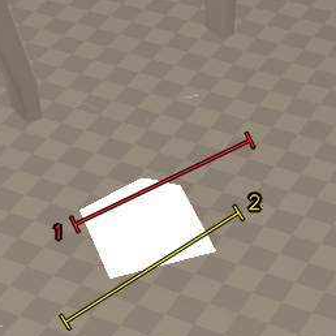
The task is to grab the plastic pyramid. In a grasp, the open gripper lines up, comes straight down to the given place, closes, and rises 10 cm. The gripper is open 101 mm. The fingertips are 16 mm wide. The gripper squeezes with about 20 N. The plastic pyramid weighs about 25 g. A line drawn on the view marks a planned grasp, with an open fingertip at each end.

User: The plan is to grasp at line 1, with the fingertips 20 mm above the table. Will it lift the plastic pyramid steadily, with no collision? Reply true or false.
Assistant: false
